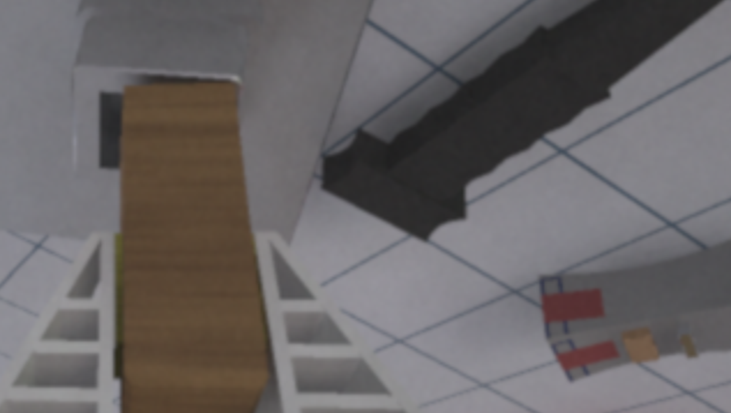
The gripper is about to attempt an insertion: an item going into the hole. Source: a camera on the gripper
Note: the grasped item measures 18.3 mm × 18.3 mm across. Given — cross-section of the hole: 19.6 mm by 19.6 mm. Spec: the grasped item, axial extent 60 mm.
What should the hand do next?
Swing the item's tail end 8.8° left and 3.2° away from the camera, pivoting on its tip. Move the item 3.6 mm left and 5.9 mm away from the camera. Then guide it straight in.

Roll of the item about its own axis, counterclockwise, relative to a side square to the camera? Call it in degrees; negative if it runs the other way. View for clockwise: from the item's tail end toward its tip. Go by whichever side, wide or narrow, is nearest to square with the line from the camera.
-7.3

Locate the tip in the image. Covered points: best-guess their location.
[173, 122]

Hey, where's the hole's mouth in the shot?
[150, 136]

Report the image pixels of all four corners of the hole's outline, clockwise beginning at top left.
[99, 91], [210, 99], [198, 177], [99, 168]

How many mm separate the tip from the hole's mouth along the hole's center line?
1.8 mm

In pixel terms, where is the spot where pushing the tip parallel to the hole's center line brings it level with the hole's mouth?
[174, 115]
